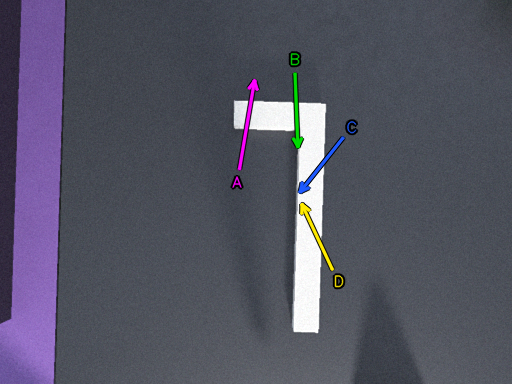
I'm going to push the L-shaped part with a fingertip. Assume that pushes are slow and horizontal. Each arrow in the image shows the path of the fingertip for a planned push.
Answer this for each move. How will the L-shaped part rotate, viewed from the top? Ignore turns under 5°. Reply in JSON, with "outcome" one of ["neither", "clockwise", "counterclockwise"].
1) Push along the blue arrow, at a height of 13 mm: {"outcome": "counterclockwise"}
